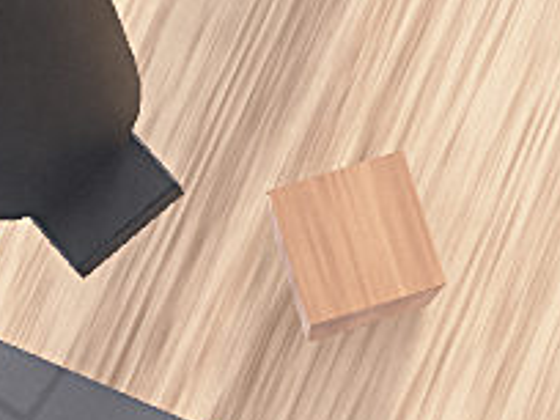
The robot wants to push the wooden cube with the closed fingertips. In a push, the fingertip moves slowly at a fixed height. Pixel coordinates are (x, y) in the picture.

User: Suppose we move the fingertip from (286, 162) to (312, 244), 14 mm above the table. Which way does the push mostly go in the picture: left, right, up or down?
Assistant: down

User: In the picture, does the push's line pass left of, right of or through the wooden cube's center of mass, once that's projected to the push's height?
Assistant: Left of it

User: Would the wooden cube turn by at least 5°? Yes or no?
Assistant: Yes
